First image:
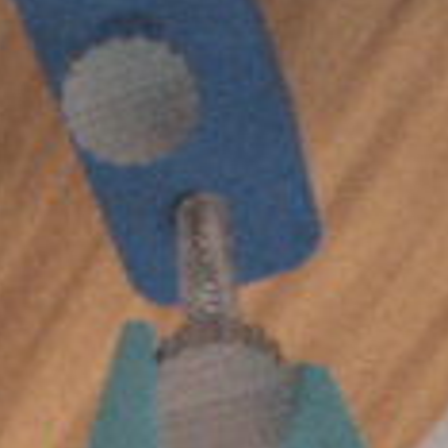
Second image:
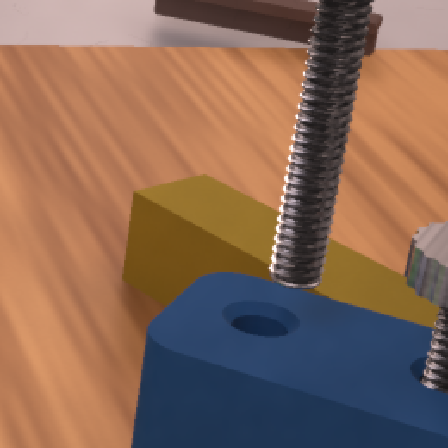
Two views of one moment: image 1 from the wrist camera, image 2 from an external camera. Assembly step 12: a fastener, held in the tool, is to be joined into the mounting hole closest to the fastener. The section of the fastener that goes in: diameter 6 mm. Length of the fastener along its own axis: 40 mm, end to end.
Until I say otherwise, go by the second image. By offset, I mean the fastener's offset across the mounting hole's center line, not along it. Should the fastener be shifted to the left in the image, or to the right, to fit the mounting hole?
It should be shifted to the left.

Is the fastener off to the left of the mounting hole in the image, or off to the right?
It's off to the right.

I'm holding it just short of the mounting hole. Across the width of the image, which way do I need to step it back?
To the left.

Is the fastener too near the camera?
Yes
